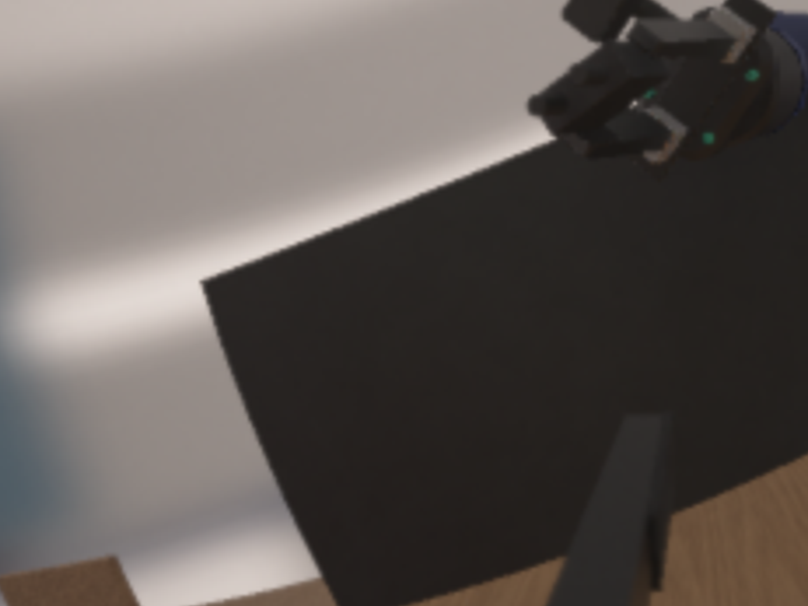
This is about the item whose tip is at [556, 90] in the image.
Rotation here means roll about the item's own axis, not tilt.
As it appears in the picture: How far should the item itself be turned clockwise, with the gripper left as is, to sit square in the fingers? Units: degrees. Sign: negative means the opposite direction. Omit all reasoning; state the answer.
-19
